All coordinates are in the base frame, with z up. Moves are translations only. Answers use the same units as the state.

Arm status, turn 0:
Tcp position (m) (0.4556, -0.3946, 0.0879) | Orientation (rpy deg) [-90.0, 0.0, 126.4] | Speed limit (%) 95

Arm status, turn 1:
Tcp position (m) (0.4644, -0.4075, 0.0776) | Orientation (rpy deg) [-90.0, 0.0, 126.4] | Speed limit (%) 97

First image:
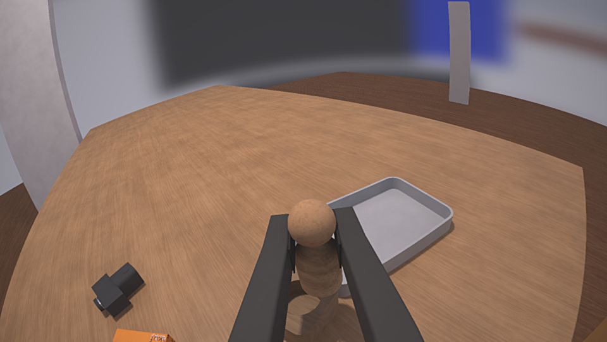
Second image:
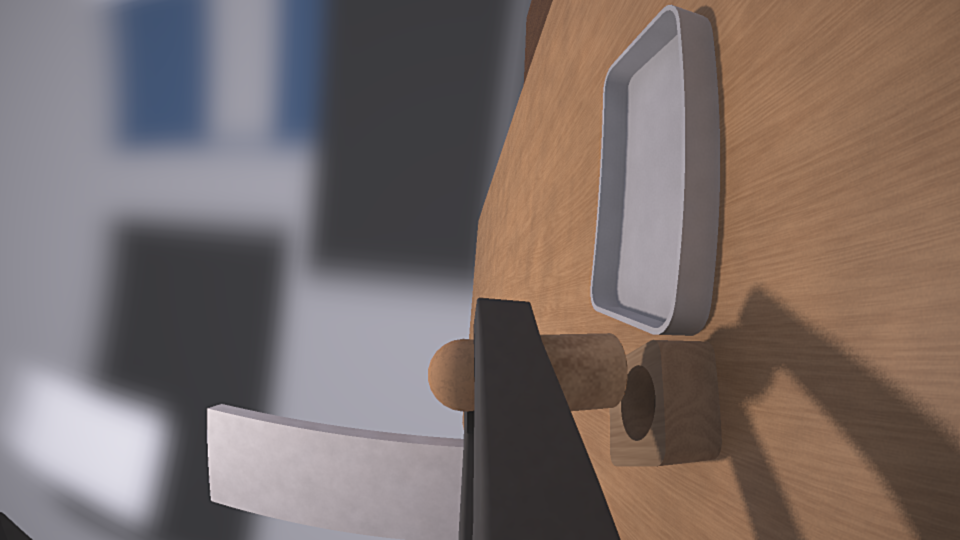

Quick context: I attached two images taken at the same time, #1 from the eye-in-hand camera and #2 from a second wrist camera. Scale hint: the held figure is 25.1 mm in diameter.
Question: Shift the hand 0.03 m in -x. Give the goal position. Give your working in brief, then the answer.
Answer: Now at (0.4644, -0.4075, 0.0776)
Move by (-0.0300, 0.0000, 0.0000)
x: 0.4644 - 0.0300 = 0.4344
y: -0.4075 + 0.0000 = -0.4075
z: 0.0776 + 0.0000 = 0.0776
=> (0.4344, -0.4075, 0.0776)
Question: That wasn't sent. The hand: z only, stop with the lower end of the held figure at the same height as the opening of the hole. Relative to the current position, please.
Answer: (0.0000, 0.0000, -0.0157)
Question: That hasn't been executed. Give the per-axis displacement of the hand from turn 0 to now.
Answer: (0.0088, -0.0129, -0.0103)
